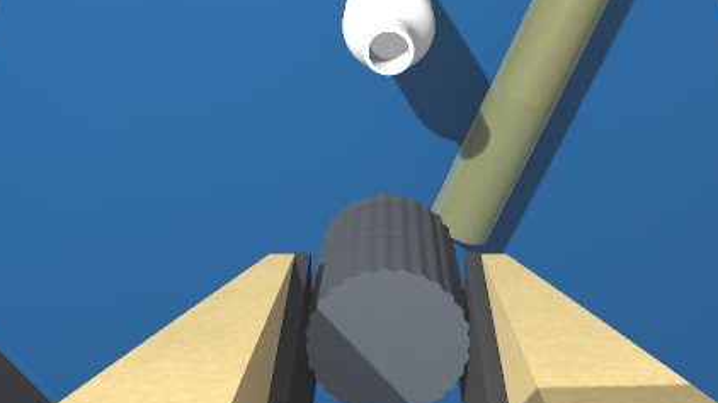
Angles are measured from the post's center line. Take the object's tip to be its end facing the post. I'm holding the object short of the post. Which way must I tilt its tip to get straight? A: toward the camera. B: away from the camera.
A
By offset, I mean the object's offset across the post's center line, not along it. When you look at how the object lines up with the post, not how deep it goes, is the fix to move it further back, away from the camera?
No
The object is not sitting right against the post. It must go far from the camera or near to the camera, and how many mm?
Near to the camera, by 3.1 mm.
